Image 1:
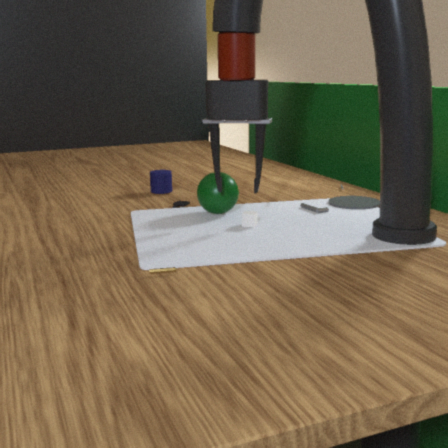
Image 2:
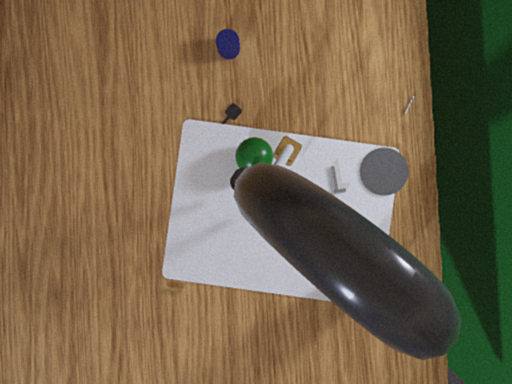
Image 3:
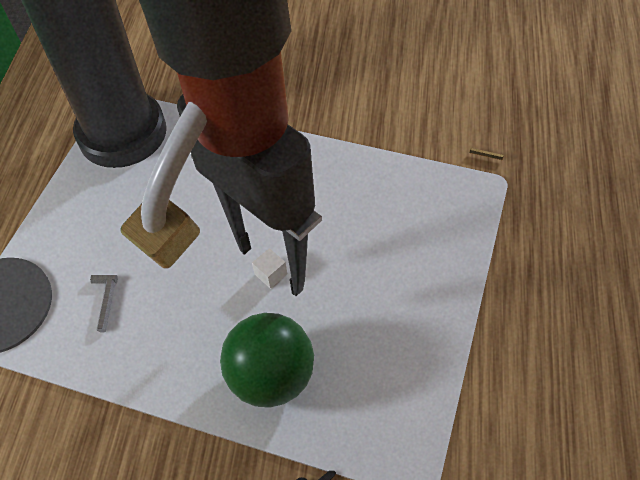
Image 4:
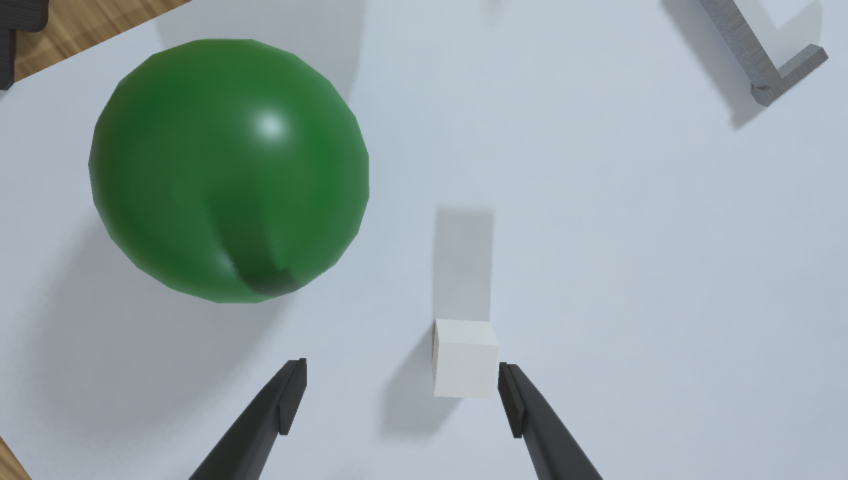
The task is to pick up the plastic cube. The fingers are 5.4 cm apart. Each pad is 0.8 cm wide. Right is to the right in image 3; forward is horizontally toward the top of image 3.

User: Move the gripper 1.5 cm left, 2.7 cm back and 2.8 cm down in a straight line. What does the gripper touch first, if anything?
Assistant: The ball
